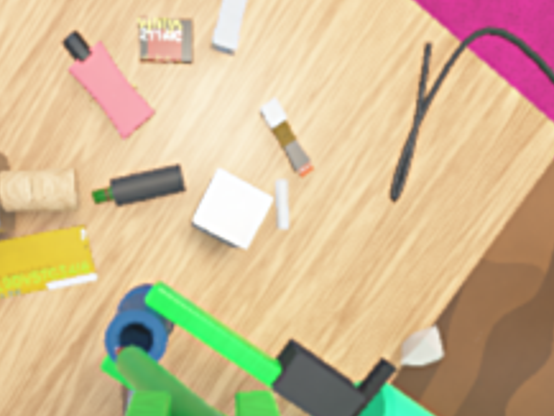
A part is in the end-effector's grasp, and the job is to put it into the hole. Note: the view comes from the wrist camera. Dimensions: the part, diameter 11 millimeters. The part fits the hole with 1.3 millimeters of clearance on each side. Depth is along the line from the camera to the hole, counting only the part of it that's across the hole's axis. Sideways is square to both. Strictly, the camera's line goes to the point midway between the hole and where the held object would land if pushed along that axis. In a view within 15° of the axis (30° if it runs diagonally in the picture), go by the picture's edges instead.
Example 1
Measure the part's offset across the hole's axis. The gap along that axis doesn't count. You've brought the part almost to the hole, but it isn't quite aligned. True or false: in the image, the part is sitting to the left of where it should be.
True

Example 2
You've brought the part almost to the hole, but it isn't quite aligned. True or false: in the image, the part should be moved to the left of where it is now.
False

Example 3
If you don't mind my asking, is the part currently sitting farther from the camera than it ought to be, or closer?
farther

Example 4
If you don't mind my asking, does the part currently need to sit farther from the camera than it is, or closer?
closer

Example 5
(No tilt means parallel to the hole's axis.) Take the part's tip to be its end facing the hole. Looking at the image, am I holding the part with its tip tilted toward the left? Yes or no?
Yes

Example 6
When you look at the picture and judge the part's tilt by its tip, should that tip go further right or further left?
The tip should go further right.

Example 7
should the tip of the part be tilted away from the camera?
no

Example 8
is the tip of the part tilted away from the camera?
yes
